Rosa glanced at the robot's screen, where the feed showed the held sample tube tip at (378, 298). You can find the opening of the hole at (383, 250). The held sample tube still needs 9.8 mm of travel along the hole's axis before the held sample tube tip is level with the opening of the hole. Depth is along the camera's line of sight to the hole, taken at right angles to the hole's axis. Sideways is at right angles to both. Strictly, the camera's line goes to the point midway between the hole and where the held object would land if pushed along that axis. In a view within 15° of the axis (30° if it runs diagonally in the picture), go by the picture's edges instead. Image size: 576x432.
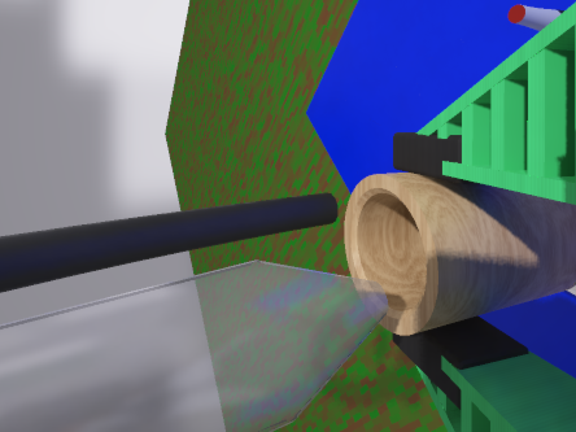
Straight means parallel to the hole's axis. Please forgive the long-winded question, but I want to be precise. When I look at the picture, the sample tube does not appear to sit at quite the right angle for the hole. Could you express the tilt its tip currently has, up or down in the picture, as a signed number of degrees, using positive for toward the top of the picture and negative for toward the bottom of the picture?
+5°

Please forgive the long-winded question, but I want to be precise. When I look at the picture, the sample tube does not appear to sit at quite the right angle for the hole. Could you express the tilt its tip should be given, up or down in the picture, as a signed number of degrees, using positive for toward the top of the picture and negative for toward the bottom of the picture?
-5°

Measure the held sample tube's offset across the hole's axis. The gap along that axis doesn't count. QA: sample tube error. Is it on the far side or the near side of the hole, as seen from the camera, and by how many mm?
Near side, 9.3 mm

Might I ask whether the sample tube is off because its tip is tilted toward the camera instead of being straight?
Yes

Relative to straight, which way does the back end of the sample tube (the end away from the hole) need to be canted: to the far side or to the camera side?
Camera side

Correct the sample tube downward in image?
No

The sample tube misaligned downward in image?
Yes

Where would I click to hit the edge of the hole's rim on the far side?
(355, 258)

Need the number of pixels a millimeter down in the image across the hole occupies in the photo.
4.7

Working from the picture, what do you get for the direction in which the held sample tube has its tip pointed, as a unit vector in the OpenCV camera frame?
[0.91, -0.09, 0.41]

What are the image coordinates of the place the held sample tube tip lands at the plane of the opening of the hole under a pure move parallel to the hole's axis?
(419, 288)

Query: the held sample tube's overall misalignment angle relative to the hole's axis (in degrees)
6°
